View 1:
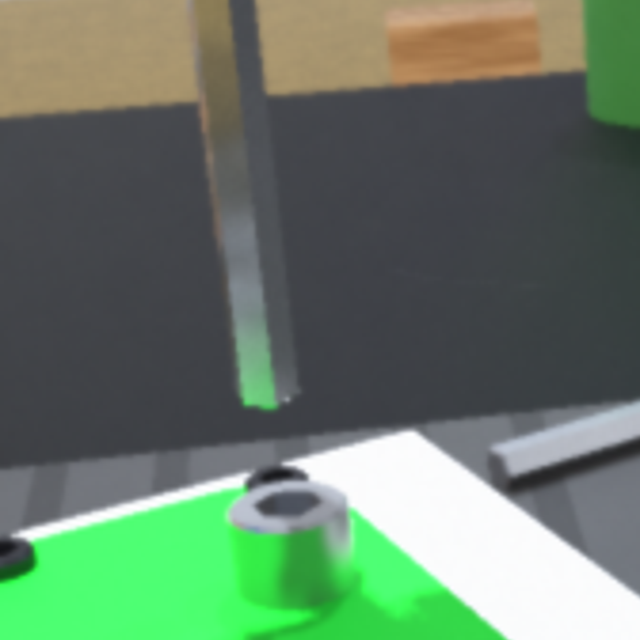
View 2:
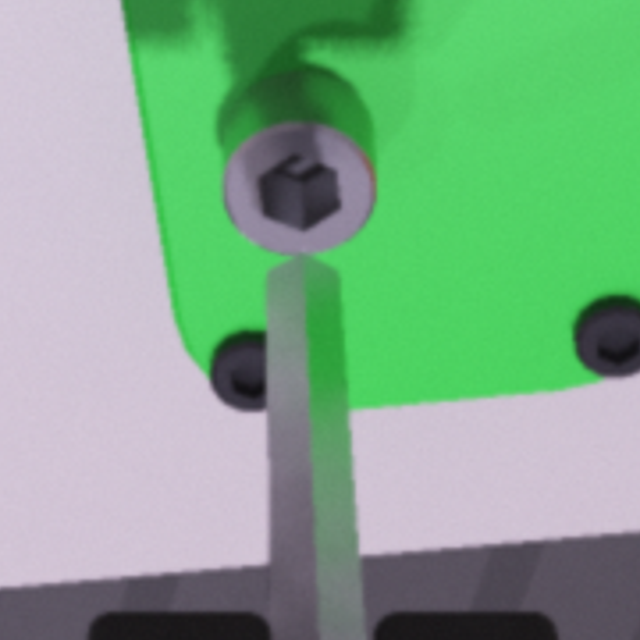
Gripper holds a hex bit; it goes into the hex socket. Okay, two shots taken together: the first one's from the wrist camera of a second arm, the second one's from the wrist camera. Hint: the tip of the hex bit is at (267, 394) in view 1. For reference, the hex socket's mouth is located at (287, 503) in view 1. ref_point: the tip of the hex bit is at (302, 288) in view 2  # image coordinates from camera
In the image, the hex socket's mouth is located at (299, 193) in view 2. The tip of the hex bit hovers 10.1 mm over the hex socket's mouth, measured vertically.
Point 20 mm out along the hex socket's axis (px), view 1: (260, 293)
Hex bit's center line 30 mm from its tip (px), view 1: (229, 72)
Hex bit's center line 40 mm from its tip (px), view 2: (315, 606)
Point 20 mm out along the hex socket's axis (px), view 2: (298, 352)
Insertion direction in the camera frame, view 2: [0.02, -0.54, 0.84]
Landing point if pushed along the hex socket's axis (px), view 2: (302, 210)
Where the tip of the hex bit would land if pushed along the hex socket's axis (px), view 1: (280, 498)

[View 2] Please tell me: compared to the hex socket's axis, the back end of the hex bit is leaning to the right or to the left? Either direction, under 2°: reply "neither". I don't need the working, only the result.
neither

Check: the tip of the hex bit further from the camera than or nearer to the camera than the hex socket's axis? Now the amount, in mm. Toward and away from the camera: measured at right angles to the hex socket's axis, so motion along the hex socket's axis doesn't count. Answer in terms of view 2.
Further, 1 mm

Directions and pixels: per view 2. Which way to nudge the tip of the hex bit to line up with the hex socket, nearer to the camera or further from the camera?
Nearer

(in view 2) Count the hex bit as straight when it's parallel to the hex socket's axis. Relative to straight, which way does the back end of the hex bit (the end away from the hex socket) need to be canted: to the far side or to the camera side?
Far side

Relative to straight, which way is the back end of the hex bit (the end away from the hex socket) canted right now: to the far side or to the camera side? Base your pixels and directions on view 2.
Camera side

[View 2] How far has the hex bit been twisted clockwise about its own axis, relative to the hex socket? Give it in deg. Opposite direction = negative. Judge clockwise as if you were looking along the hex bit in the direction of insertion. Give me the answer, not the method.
7.1

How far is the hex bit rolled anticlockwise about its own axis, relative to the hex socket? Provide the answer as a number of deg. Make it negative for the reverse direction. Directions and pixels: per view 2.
-7.1
